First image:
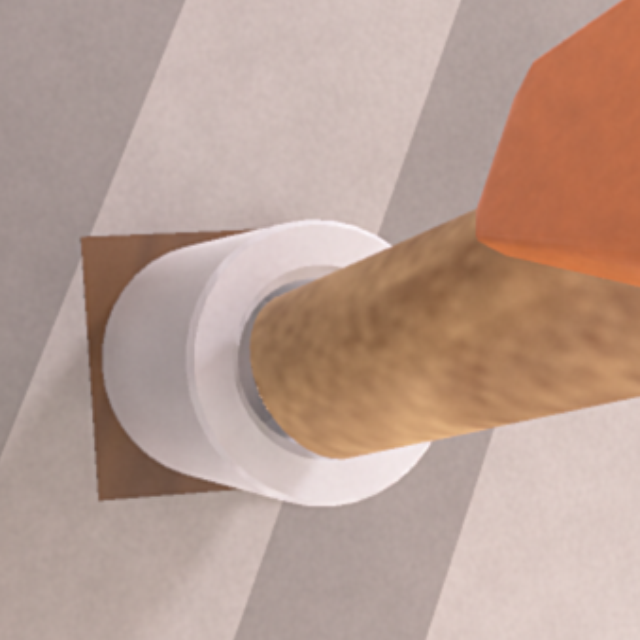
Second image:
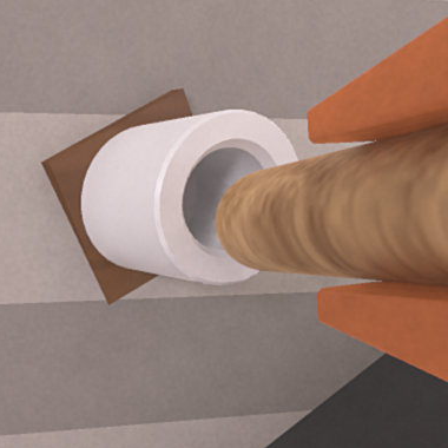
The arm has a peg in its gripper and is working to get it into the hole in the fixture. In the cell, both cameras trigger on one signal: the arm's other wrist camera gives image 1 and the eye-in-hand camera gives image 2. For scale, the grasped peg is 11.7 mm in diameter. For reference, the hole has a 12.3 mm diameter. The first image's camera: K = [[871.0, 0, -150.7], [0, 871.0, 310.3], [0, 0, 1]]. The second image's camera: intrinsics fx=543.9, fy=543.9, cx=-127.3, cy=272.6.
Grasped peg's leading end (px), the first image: (310, 376)
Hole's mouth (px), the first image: (324, 362)
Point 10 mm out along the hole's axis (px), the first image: (433, 363)
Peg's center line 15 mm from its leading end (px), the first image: (536, 303)
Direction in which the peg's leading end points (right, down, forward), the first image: [-0.34, 0.33, 0.88]
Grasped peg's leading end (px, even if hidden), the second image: (267, 220)
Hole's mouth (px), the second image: (232, 199)
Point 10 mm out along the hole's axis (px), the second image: (316, 200)
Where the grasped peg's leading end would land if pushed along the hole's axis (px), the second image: (245, 219)
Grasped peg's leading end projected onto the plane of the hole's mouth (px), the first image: (285, 375)
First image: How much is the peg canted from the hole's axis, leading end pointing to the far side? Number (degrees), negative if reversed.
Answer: -13.4
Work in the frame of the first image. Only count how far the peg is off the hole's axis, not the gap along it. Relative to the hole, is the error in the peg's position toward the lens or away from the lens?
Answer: Toward the lens
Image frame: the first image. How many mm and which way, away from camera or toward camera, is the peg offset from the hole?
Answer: 3 mm toward the camera.
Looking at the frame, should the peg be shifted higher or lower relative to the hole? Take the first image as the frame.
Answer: Higher
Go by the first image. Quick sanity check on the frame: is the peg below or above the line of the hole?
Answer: Below
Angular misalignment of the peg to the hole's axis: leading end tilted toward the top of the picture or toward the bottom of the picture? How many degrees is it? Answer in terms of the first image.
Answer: Down, 16.9°
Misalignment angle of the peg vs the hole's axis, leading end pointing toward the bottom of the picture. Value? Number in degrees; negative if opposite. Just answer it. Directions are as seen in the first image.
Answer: 16.9
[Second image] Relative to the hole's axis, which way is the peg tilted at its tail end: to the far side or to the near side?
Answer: Near side
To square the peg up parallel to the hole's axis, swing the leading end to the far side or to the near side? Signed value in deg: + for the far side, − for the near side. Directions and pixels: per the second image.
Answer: -21.0
